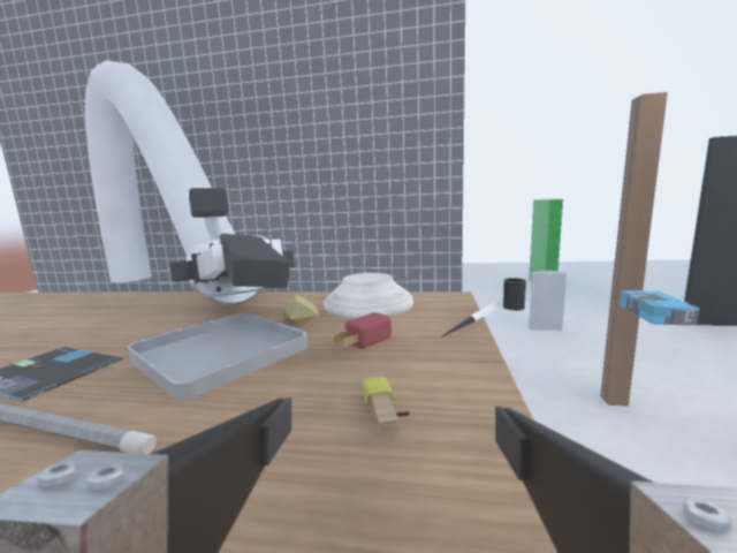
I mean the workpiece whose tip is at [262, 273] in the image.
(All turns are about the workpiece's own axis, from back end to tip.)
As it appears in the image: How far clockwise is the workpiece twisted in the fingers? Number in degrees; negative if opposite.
+11

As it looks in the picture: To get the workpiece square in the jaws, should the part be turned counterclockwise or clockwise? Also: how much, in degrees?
Counterclockwise, 11 degrees

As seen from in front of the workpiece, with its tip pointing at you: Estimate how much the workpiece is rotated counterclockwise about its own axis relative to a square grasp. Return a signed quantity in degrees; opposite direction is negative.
-11

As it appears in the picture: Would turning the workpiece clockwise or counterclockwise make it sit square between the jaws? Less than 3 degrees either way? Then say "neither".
Counterclockwise
